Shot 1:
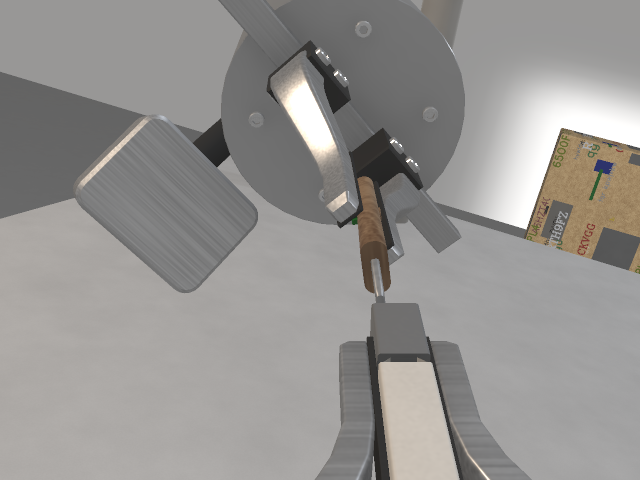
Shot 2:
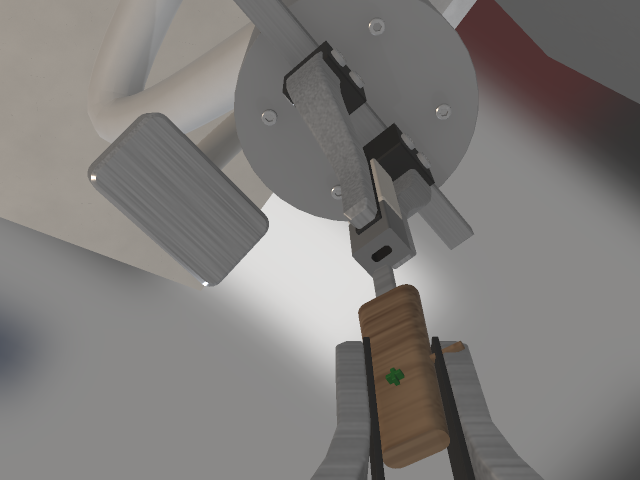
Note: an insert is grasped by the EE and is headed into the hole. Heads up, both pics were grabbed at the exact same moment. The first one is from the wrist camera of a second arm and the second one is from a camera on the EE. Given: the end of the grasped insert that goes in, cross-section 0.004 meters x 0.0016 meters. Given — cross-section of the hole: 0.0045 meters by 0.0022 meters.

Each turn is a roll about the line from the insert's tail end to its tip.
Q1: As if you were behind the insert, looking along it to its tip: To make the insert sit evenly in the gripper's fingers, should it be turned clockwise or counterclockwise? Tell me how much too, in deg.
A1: 32° clockwise
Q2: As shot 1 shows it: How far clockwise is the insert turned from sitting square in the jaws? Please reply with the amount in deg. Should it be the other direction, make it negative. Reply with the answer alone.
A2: +32
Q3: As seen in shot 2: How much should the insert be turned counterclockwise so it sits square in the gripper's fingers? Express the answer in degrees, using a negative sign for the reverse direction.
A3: -32
